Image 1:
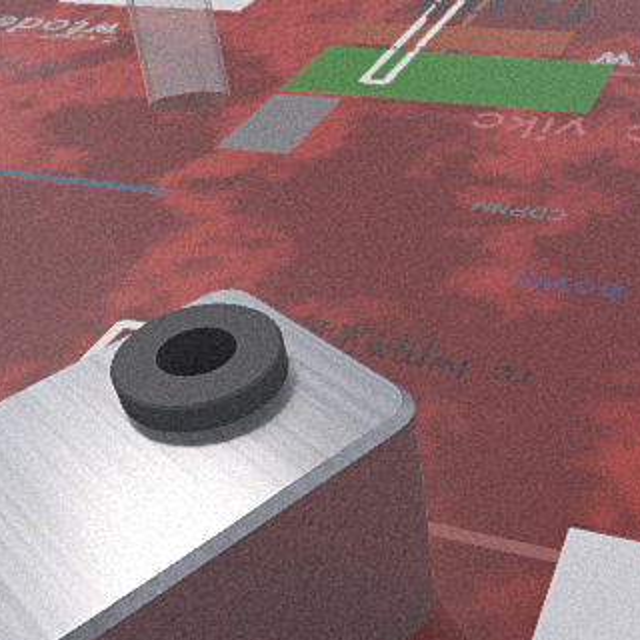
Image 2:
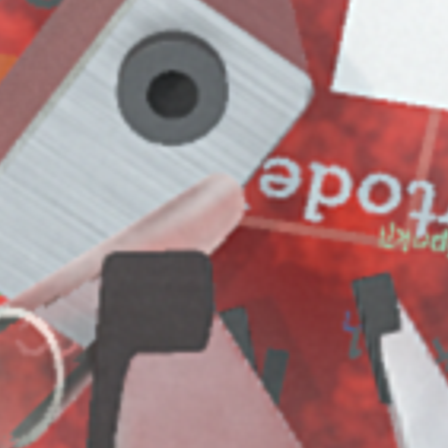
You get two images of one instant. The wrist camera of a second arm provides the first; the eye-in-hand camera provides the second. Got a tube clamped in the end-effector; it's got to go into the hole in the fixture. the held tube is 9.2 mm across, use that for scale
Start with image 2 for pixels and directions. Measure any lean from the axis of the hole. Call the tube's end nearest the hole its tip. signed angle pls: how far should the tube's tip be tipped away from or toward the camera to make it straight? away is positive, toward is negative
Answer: -33°

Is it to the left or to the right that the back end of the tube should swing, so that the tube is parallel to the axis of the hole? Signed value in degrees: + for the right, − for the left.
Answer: 10

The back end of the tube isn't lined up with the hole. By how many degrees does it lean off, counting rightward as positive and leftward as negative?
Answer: -10°

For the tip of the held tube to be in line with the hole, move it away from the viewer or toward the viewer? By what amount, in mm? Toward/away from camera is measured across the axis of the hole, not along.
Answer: 1.5 mm away

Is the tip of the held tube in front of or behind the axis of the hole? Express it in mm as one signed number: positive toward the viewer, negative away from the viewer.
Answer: 1.5

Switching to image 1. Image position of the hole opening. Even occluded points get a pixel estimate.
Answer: (196, 351)

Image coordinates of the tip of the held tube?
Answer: (190, 103)

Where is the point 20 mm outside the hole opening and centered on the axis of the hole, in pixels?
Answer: (155, 223)

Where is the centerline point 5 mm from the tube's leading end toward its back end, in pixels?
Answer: (180, 57)

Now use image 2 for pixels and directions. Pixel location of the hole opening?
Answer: (172, 95)

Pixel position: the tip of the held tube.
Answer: (219, 202)

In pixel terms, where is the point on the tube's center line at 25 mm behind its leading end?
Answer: (196, 220)

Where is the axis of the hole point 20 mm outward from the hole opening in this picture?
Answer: (174, 158)

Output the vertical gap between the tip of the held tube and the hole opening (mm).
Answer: 34.3

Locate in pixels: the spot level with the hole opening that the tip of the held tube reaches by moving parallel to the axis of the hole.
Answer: (209, 86)

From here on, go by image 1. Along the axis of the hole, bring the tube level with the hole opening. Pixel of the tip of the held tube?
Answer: (254, 345)

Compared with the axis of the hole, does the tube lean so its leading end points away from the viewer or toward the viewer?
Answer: toward

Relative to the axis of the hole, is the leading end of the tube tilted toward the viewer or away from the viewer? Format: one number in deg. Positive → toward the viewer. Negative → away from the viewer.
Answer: 34
